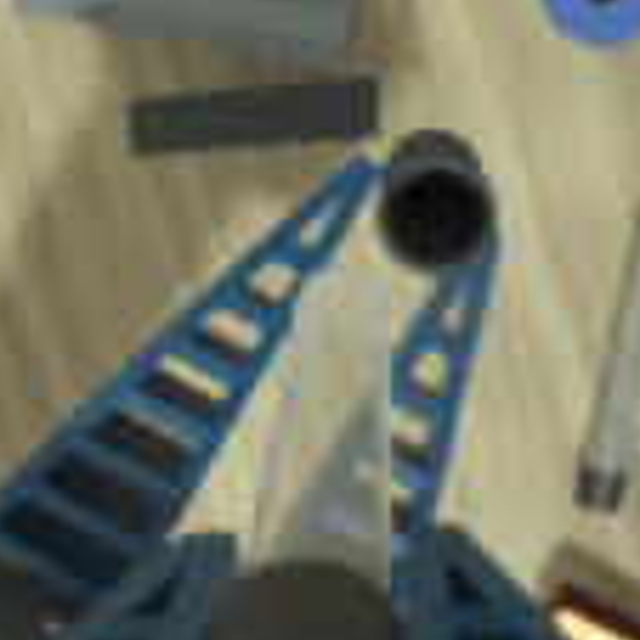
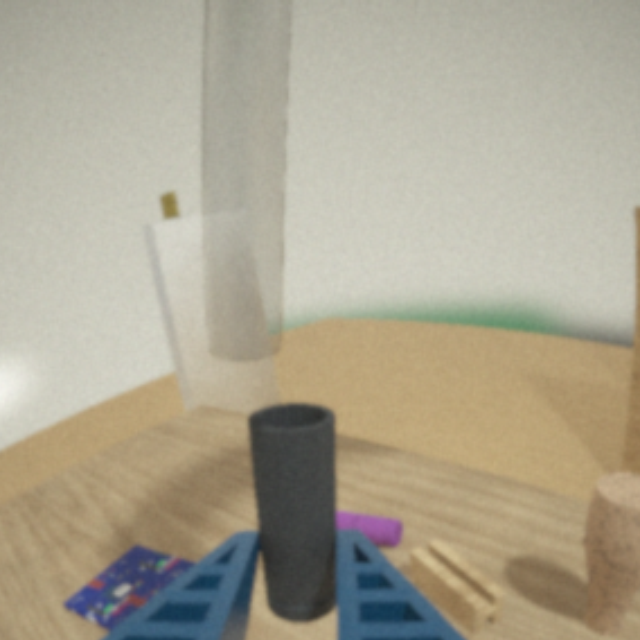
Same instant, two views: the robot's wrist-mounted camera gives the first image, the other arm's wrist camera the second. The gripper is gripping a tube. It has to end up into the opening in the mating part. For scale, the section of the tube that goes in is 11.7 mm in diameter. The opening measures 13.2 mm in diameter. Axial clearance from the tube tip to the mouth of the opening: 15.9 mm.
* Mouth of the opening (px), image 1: (437, 217)
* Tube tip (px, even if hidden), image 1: (344, 306)
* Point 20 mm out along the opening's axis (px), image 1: (440, 243)
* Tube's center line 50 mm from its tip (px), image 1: (324, 492)
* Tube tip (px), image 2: (244, 350)
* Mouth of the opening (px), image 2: (291, 416)
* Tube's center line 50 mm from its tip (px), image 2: (247, 27)
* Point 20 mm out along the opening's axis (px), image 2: (286, 310)
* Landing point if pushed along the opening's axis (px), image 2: (252, 444)
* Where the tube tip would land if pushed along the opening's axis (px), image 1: (349, 280)
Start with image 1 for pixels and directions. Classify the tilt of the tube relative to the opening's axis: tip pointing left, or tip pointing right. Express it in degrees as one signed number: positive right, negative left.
-0.7
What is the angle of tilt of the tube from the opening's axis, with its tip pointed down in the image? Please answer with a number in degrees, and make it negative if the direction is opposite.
-6.5
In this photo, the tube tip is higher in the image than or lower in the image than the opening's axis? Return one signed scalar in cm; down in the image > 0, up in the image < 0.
0.87
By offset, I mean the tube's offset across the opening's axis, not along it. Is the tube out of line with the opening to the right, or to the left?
left
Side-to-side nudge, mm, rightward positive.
11.6 mm
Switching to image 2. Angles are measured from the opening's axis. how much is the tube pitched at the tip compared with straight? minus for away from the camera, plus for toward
-5.6°
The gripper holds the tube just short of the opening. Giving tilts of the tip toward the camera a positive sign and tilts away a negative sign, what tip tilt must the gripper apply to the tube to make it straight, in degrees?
+5.6°
